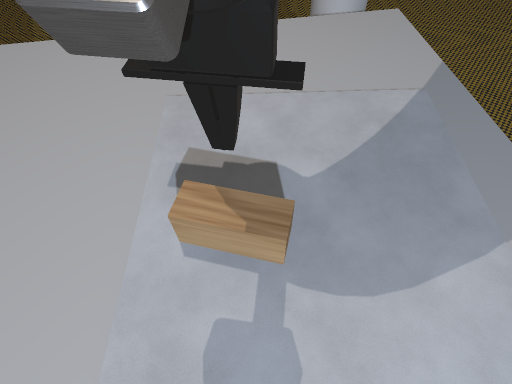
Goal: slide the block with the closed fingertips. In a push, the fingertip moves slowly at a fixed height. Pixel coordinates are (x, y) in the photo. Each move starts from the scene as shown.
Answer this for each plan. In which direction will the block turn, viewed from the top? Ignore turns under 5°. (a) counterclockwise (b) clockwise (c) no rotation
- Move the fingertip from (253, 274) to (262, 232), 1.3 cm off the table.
a
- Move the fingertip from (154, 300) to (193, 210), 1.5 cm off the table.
b
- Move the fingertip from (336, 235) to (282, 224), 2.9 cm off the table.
c
